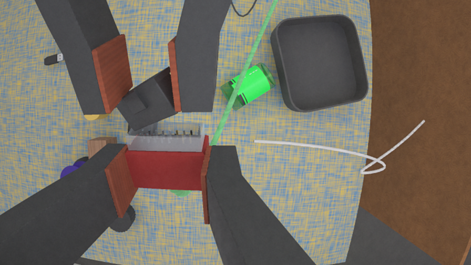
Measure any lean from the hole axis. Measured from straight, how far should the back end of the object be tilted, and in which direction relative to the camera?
12.6°, toward the camera
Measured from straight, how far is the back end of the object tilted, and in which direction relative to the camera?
12.6°, away from the camera
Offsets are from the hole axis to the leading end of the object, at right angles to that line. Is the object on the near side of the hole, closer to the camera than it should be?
Yes
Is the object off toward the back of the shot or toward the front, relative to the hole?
Toward the front
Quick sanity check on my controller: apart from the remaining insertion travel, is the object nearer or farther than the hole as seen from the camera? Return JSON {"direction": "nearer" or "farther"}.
{"direction": "nearer"}
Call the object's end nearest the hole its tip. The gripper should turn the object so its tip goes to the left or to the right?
So the tip goes to the left.
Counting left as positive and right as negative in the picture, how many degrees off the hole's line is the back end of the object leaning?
26.7°
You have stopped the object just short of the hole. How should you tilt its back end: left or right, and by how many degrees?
Right, 26.7°
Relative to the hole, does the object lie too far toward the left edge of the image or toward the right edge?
It lies too far toward the left edge.
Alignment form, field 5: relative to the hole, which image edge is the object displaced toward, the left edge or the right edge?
Left edge
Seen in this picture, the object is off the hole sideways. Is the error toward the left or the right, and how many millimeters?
Toward the left, 1.6 mm
